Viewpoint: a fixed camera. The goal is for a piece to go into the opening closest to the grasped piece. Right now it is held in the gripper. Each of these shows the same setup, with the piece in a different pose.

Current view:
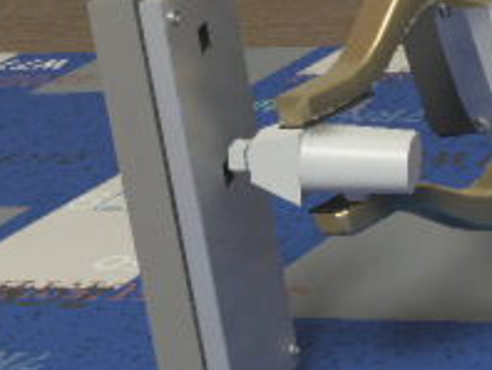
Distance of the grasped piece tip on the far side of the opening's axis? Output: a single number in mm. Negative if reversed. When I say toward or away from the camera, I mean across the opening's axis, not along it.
-0.5
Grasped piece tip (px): [232, 154]
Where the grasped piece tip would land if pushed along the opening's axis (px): [226, 154]
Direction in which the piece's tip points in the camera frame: [-1.00, -0.04, 0.06]

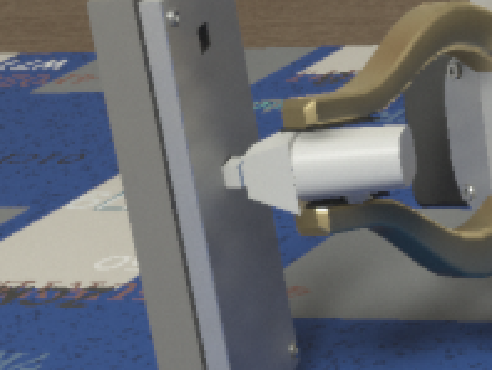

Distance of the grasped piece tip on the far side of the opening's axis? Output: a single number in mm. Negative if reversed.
-1.6
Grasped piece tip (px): [227, 173]
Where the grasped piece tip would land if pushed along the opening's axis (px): [227, 173]
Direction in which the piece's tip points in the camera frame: [-0.99, 0.09, 0.10]

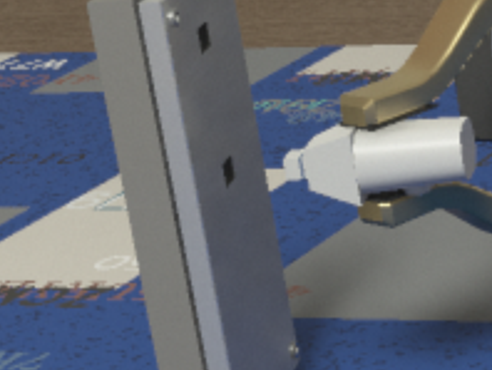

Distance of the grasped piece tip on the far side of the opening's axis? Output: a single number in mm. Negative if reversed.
0.0
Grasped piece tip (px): [288, 165]
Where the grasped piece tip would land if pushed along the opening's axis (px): [228, 171]
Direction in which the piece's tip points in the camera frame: [-0.99, 0.10, 0.11]

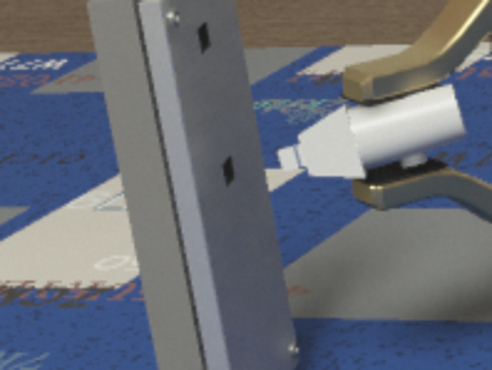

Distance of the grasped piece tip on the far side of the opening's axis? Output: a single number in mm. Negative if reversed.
-0.3
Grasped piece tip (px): [281, 161]
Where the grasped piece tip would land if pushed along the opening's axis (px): [227, 166]
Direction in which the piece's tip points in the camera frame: [-0.96, 0.27, -0.08]

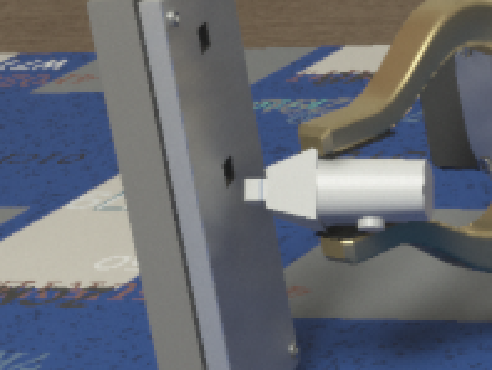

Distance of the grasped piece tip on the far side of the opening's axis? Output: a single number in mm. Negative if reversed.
6.7
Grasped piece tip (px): [247, 192]
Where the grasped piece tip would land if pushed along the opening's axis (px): [238, 193]
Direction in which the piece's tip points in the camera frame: [-1.00, 0.01, 0.04]

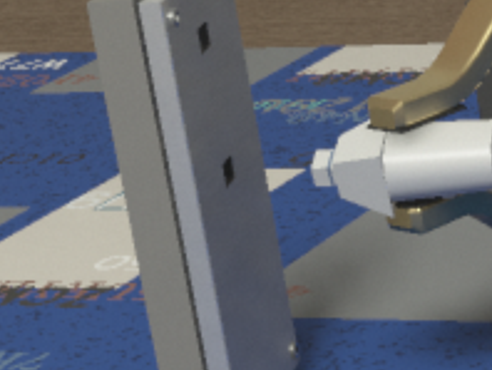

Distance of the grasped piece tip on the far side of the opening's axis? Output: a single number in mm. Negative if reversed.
-5.5
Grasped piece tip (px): [315, 168]
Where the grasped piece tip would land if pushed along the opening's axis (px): [222, 177]
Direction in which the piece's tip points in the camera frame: [-0.99, 0.08, 0.10]

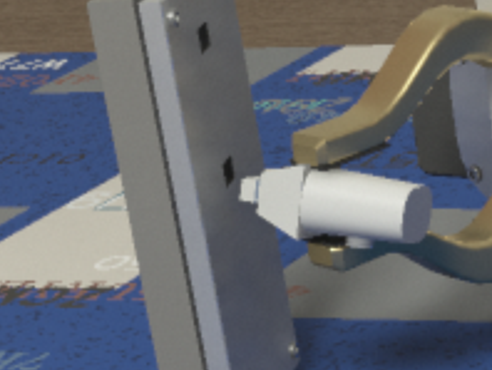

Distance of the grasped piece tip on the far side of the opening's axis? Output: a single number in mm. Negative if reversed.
-1.6
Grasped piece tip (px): [247, 188]
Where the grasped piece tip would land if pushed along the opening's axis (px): [228, 189]
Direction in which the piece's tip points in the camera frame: [-0.95, -0.14, 0.27]

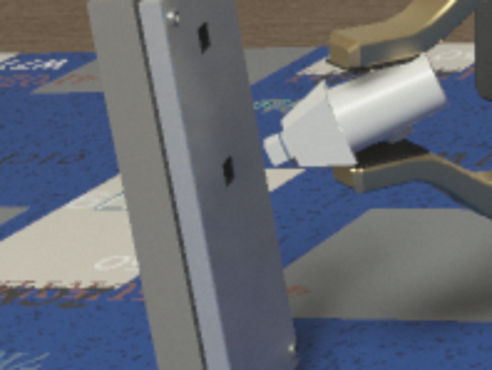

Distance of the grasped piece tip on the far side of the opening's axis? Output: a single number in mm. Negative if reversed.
1.9
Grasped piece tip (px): [268, 152]
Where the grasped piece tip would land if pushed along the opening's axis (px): [229, 156]
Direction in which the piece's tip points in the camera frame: [-0.91, 0.41, -0.06]
